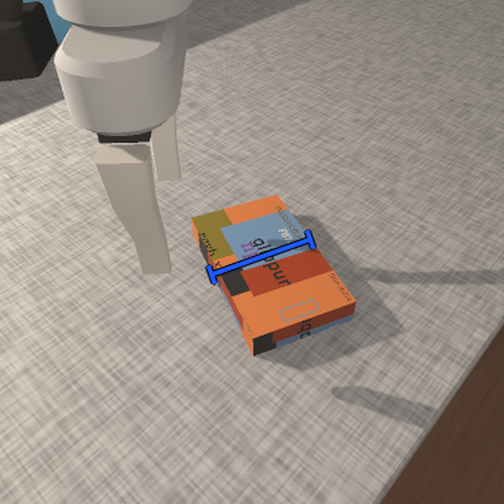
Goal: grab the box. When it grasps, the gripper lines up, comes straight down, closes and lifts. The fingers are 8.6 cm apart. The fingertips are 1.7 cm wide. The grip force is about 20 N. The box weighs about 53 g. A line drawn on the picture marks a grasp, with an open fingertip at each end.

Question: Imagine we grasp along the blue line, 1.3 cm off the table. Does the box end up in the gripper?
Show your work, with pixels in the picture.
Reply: Open fingertips: (211, 274) and (310, 239)
Way in: clear.
The fingers overlap it by 0.8 cm from their tips.
Width at the pads: 7.8 cm
Once gripped, the pads press on it head-on.
Weight: about 53 g
Center of mass: (266, 265), 0.8 cm horizontally from the middle of where it's gripped
The pads can hold that.
Answer: Yes
